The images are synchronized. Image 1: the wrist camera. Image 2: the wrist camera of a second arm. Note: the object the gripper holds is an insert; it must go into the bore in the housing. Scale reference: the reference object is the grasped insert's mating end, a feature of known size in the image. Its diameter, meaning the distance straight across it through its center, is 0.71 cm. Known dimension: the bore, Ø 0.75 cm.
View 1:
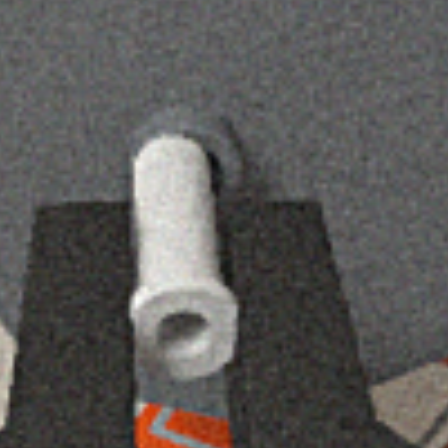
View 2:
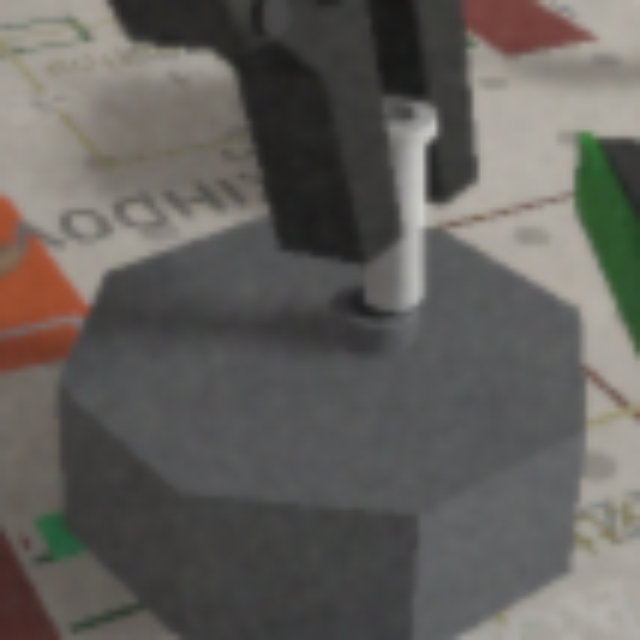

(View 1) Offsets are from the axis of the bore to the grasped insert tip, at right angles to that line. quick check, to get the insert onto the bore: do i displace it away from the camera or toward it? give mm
away from the camera, 1.9 mm
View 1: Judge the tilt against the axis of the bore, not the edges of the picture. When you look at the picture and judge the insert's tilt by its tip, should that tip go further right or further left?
The tip should go further right.
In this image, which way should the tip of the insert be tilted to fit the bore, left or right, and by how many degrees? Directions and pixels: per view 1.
Right, 2 degrees
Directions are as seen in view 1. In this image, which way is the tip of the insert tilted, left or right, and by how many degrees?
Left, 2 degrees
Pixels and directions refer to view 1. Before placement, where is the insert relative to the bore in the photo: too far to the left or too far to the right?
It's too far to the left.
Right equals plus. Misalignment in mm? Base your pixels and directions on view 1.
-1.4 mm
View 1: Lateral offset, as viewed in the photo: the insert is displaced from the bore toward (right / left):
Left
